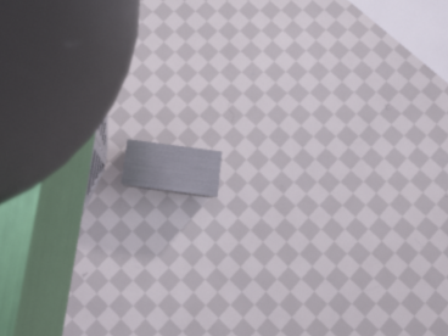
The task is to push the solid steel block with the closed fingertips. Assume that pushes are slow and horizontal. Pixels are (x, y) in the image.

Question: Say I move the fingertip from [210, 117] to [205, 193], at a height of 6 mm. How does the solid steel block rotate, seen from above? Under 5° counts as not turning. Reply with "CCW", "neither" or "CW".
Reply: CW
